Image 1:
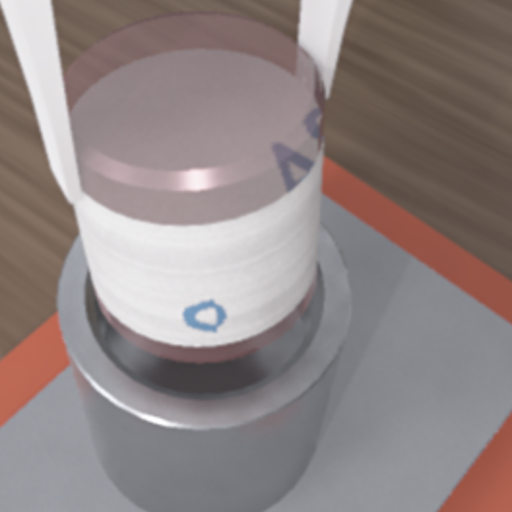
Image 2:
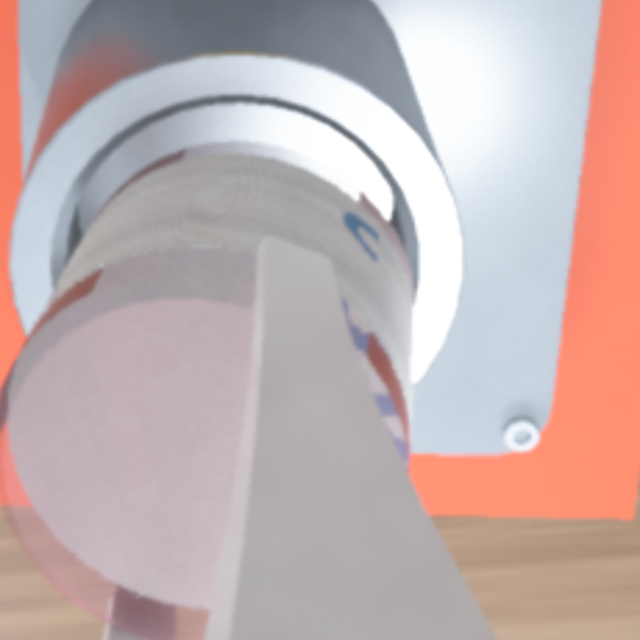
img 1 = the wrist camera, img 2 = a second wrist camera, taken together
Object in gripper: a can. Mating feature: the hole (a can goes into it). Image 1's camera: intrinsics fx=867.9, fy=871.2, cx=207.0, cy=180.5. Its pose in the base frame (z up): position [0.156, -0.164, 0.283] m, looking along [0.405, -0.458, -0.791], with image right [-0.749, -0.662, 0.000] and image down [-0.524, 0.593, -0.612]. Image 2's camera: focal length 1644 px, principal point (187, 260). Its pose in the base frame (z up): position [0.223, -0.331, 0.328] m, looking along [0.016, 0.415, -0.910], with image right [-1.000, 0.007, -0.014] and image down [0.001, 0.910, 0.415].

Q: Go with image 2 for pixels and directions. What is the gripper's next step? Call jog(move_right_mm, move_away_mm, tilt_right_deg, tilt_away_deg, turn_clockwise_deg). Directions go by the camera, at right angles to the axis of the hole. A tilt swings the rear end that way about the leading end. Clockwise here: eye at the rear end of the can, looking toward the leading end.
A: jog(-1.0, -0.8, 7, 3, 0)
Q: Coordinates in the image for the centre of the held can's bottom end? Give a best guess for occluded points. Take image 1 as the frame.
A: (205, 273)
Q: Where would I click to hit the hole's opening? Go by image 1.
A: (204, 286)
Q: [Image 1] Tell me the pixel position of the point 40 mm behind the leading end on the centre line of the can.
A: (192, 127)
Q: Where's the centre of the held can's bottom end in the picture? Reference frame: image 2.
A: (244, 298)
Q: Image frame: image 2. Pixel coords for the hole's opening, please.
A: (235, 270)
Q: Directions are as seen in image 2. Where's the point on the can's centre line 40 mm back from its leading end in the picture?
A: (205, 435)
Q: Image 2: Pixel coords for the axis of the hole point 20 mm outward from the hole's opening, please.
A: (237, 337)
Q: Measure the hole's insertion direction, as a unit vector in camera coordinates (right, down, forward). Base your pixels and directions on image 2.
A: [0.01, -0.42, 0.91]
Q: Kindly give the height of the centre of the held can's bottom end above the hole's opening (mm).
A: 7.2 mm
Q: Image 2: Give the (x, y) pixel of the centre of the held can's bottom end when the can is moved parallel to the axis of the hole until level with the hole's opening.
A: (243, 275)
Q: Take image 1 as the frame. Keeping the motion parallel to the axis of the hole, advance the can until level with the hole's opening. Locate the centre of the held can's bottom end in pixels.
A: (205, 291)
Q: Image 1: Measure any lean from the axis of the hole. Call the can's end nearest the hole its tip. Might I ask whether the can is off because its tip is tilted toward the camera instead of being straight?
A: Yes
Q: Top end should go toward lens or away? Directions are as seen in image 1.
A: toward
